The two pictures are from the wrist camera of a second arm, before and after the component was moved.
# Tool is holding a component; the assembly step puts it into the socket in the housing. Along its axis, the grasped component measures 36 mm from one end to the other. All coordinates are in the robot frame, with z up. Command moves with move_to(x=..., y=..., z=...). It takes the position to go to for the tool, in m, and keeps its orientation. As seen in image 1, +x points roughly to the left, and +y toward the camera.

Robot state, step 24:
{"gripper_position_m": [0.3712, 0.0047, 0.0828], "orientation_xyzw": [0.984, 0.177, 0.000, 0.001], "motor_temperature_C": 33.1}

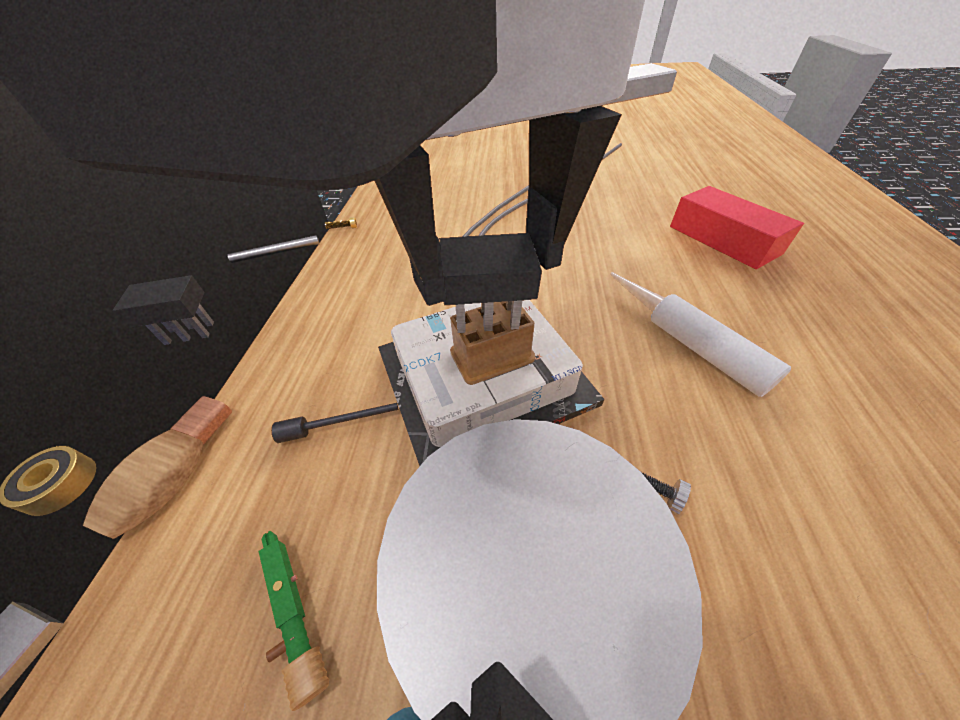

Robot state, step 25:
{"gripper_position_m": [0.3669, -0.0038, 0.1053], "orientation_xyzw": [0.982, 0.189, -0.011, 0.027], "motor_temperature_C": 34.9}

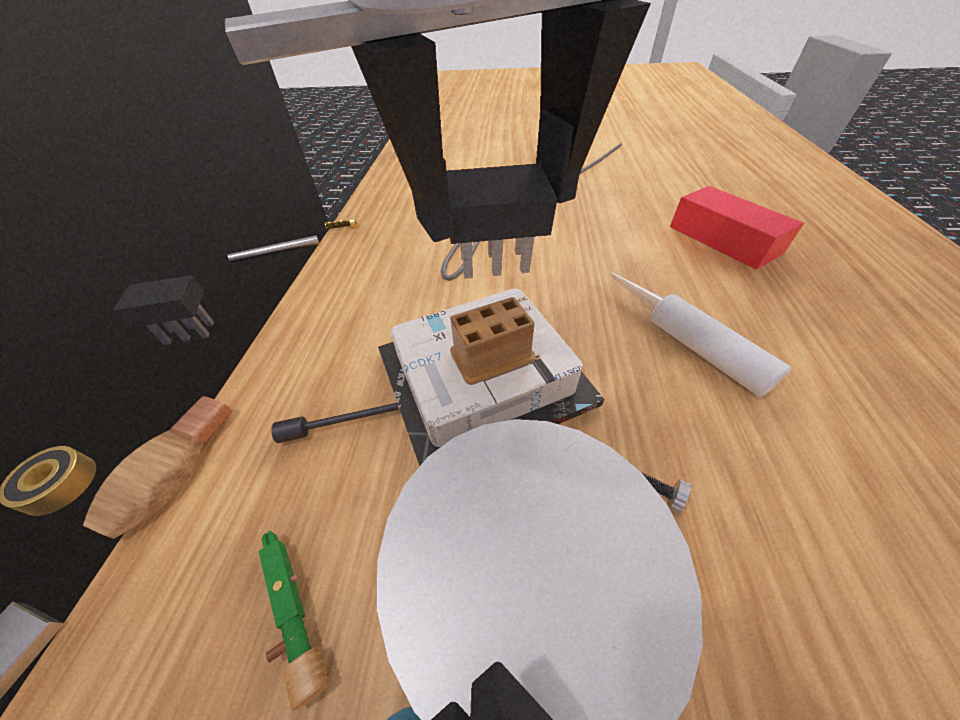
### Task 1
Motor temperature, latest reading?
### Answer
34.9 C

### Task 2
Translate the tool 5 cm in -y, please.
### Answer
move_to(x=0.3669, y=-0.0538, z=0.1053)
